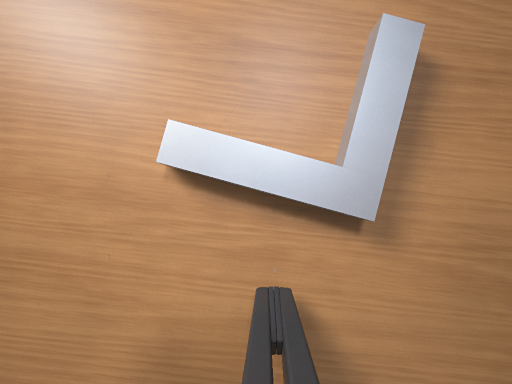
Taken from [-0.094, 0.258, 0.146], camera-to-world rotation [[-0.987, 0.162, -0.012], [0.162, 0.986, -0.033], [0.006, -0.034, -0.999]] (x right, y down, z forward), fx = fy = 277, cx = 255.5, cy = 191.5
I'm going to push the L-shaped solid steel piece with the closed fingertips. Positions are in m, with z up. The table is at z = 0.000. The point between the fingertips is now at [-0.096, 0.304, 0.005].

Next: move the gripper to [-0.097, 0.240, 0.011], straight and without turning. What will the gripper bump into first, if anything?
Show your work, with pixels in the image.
Path of the gripper's tip: [273, 292] to [254, 165]
Height above the table: 0.005 m to 0.011 m
After 0.046 m, a finger hits the L-shaped solid steel piece at [276, 194].
Answer: The L-shaped solid steel piece
